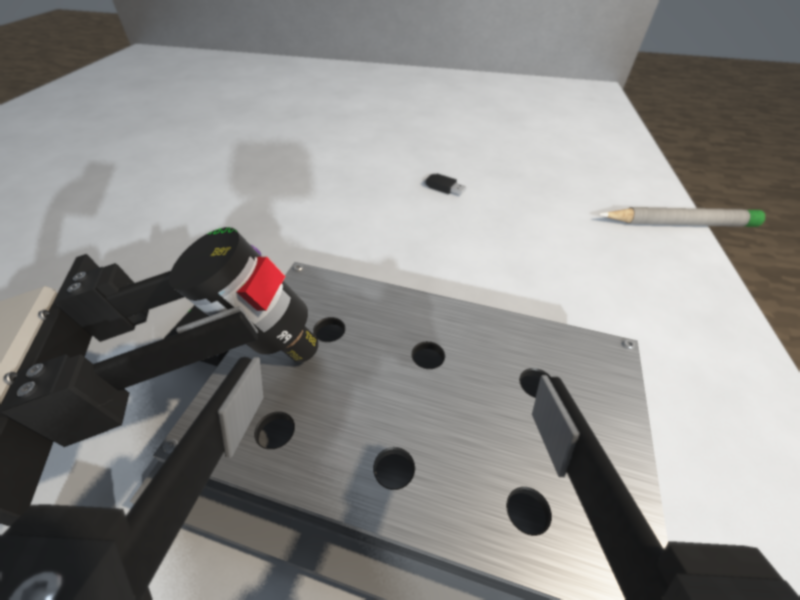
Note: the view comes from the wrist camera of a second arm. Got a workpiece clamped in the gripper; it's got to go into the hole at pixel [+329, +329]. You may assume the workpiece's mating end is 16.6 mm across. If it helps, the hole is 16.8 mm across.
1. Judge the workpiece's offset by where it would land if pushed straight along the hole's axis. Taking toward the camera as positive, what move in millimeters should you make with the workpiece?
-14.2 mm

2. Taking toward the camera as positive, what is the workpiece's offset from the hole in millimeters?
14.2 mm

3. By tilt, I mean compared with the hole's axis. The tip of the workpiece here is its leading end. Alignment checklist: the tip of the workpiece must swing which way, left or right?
left

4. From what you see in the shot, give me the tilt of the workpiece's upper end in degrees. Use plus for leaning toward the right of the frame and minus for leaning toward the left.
-23°

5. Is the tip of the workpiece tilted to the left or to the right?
The tip is tilted to the right.

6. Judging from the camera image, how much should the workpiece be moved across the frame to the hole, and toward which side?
14.6 mm toward the right
